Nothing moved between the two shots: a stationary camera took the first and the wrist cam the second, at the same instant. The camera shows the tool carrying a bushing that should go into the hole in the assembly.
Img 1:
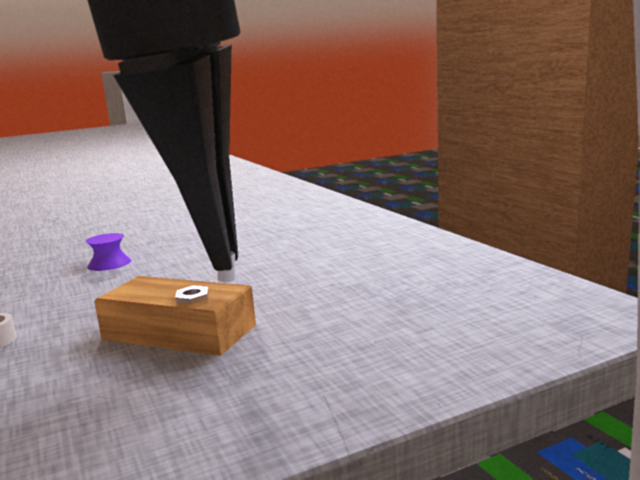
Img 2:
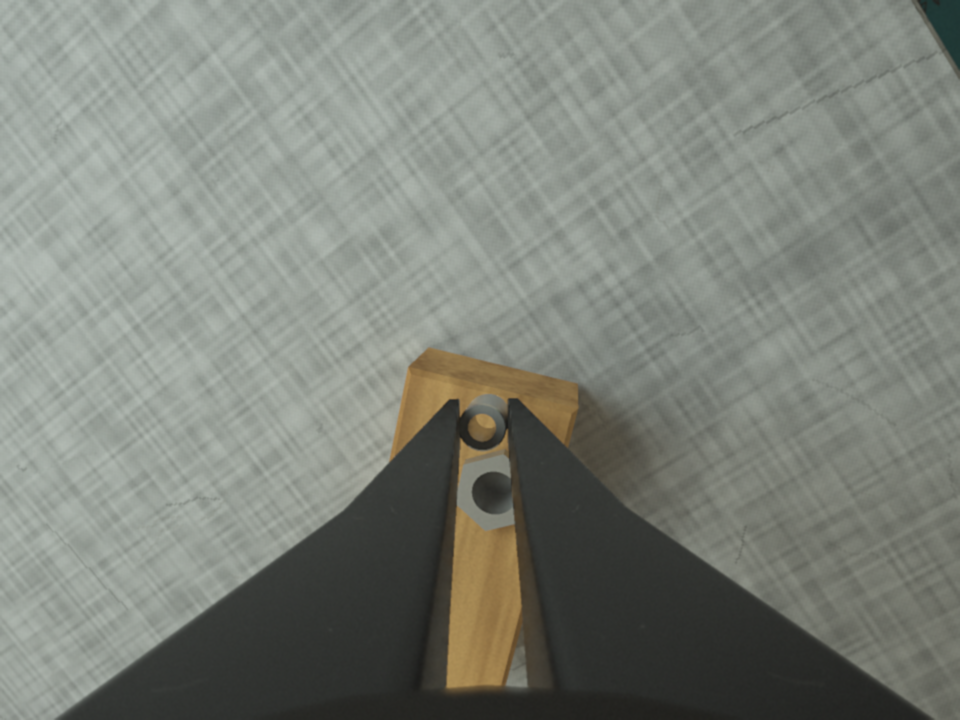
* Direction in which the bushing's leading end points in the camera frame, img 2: [0.10, -0.09, 0.99]
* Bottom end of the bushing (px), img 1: (226, 279)
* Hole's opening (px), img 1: (191, 291)
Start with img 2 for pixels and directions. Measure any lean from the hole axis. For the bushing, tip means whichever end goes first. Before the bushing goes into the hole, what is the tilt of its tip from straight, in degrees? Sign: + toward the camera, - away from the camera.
-7°
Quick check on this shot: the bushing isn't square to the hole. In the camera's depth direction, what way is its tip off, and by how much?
Away from the camera, 7°
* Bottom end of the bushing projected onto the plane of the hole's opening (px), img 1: (227, 291)
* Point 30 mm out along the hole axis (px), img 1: (185, 245)
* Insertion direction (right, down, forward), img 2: [0.13, -0.21, 0.97]
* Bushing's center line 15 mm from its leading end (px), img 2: (482, 426)
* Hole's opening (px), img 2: (494, 493)
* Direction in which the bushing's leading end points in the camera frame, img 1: [-0.05, 0.94, 0.35]
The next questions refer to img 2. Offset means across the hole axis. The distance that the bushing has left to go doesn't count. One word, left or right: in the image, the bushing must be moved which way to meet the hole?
right
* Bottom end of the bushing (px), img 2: (488, 415)
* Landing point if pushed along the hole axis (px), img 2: (492, 406)
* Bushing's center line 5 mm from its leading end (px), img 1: (226, 271)
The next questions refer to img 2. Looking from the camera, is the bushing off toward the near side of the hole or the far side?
Near side
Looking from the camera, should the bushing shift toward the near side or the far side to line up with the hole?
Far side
